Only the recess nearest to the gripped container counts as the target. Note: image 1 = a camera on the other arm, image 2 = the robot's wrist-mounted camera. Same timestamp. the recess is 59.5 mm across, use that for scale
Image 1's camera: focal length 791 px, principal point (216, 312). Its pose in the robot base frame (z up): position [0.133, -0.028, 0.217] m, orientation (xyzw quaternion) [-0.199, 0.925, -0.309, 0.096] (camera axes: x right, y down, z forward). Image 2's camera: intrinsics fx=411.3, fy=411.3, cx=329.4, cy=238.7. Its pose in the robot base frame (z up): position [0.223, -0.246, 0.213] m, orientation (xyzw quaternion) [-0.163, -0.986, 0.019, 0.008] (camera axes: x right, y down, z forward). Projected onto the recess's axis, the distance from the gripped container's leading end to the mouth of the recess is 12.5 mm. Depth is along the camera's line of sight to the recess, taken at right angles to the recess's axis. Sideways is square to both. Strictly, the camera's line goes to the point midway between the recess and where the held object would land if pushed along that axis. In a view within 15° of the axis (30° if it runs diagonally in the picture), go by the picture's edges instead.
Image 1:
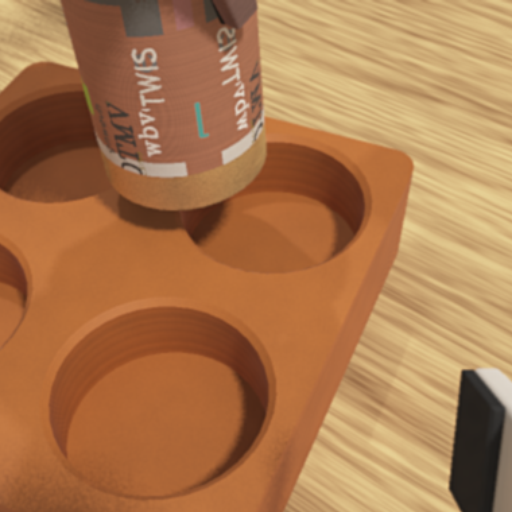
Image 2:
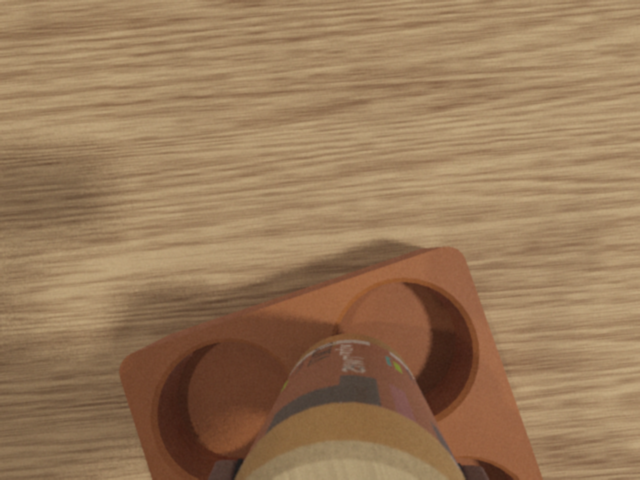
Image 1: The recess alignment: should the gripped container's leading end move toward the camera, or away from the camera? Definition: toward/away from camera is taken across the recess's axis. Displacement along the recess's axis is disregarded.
Toward

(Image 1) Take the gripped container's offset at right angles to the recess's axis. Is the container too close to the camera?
No.

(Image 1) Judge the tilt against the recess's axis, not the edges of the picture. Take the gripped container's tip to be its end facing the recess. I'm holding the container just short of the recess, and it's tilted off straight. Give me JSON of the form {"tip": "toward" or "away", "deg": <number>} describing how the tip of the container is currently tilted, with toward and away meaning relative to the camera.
{"tip": "toward", "deg": 3}

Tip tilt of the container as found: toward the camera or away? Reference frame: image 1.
As found, the tip is tilted 3° toward the camera.

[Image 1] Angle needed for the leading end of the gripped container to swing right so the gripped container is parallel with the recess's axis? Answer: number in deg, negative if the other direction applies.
-3

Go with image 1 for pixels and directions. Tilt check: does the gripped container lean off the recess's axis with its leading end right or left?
Right
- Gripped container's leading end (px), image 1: (186, 159)
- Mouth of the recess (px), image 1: (271, 198)
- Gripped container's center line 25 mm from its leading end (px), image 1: (175, 91)
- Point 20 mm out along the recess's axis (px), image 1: (271, 150)
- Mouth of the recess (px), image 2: (404, 353)
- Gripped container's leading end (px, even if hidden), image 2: (351, 398)
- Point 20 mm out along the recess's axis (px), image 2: (414, 365)
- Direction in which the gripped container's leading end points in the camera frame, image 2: [0.06, 0.04, 1.00]
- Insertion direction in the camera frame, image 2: [-0.01, 0.04, 1.00]
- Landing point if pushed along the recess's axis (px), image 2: (349, 387)
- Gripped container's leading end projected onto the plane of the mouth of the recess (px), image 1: (189, 188)

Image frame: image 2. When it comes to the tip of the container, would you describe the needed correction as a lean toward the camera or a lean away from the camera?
Toward

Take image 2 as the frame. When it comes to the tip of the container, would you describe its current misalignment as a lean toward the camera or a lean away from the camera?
Away
